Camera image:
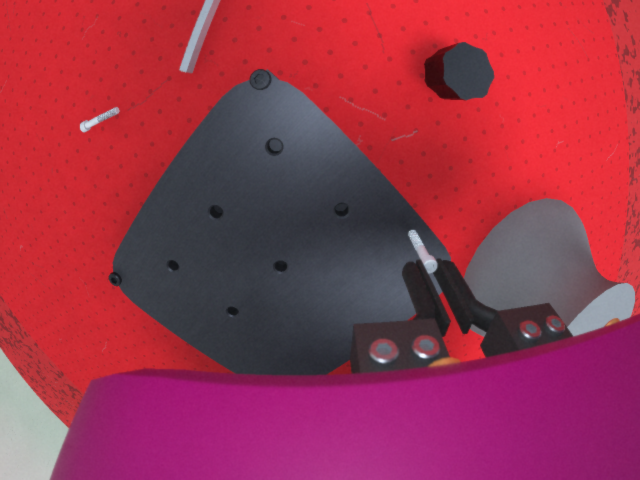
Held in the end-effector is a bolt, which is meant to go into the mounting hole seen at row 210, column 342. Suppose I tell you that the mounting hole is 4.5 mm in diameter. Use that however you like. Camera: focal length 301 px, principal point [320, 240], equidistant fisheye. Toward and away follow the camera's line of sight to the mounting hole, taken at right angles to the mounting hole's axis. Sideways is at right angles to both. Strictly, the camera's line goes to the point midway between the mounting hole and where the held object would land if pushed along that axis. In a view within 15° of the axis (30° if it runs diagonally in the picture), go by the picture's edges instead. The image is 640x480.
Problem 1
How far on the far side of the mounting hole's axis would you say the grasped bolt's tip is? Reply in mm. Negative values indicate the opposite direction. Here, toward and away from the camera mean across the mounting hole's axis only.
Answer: 18.2
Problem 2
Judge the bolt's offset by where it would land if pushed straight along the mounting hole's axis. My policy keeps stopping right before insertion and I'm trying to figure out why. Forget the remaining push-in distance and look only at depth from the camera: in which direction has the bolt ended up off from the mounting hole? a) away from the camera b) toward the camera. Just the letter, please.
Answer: a
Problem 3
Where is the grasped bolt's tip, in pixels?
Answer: [412, 233]
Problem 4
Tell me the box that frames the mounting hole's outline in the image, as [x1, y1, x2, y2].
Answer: [335, 204, 348, 217]
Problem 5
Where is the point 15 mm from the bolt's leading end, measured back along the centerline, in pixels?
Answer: [424, 256]
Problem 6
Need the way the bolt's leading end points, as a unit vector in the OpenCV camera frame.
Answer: [0.02, -0.47, 0.88]
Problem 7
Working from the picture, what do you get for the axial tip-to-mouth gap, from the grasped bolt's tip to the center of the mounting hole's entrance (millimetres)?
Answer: 2.0
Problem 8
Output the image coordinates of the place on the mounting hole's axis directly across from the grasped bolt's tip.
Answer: [342, 213]
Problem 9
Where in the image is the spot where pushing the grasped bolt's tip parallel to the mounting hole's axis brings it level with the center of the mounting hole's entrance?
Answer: [410, 231]
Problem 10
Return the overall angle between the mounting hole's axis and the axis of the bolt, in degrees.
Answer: 3
